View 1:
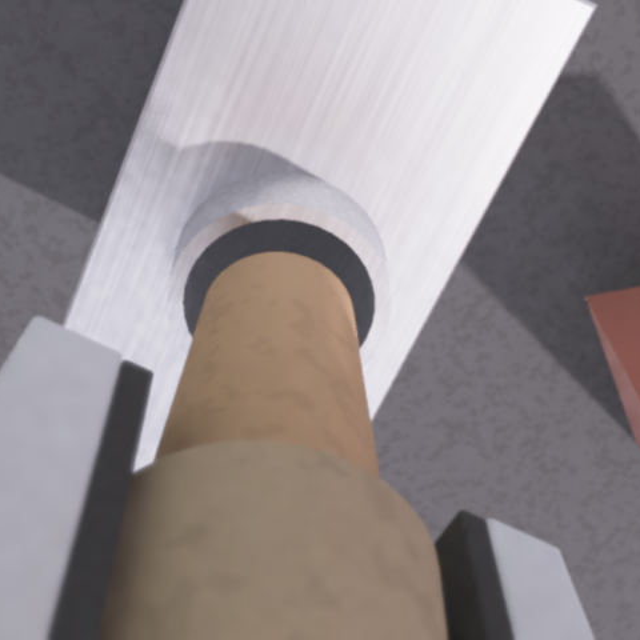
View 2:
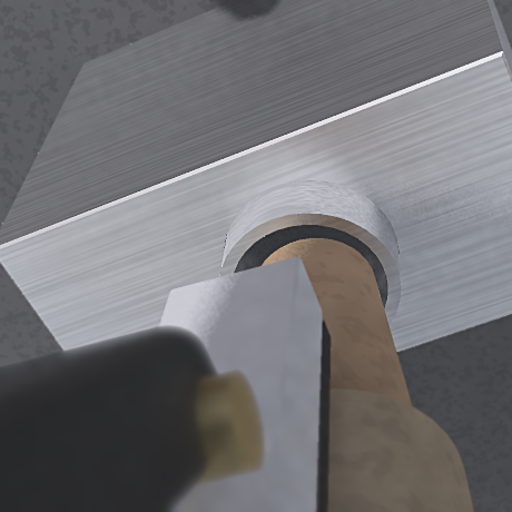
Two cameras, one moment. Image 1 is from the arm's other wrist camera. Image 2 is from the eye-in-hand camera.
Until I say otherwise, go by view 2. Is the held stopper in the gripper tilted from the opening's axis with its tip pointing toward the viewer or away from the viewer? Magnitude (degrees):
1 degree away
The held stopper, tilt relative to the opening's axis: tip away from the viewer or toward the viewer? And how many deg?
1 degree away
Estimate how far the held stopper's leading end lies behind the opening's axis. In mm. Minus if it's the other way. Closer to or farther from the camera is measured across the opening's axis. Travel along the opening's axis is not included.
-1
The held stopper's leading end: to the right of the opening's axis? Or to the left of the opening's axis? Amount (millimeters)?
1 mm right
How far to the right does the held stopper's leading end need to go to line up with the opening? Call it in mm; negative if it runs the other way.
-1
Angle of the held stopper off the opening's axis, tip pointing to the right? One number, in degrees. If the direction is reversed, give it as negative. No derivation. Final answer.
-4
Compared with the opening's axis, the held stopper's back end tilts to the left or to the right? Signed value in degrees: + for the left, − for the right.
-4
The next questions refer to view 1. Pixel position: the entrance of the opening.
(279, 306)
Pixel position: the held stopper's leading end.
(278, 317)
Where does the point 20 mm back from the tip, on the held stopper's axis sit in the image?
(266, 471)
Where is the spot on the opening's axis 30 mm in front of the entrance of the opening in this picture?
(273, 539)
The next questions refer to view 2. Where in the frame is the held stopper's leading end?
(315, 290)
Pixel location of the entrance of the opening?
(310, 290)
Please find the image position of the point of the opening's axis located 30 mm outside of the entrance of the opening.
(300, 498)
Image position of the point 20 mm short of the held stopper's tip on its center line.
(324, 413)
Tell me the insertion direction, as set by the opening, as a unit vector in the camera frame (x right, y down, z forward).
[0.00, -0.52, 0.85]
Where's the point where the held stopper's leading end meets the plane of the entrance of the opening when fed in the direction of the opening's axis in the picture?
(315, 287)
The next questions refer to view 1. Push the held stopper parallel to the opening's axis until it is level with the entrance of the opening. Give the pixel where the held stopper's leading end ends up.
(278, 313)
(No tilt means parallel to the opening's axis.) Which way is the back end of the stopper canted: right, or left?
It's canted left.
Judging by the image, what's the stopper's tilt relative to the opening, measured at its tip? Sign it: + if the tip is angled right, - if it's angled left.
2°
